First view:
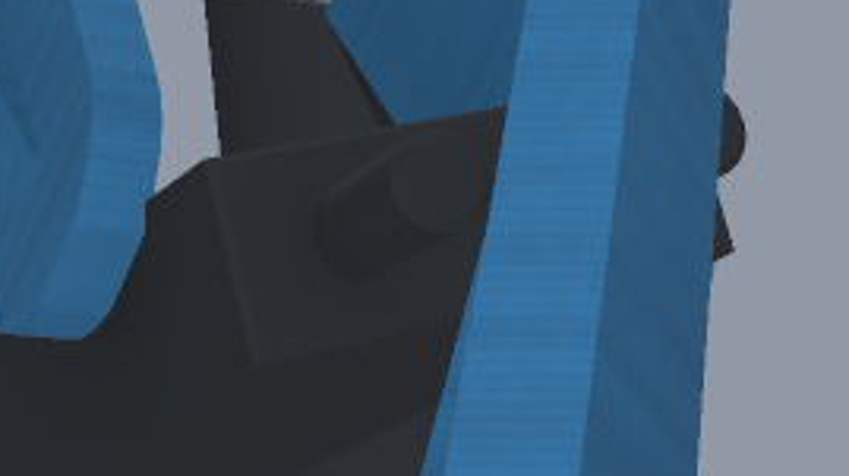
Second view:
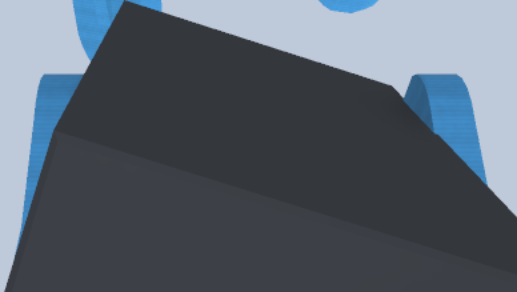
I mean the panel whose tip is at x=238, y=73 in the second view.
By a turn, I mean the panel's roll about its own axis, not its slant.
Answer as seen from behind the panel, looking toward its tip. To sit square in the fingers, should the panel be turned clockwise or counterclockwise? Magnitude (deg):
Counterclockwise, 18°
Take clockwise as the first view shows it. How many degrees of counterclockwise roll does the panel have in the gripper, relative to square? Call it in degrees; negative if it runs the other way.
18
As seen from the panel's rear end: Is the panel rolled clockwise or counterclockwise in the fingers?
Clockwise
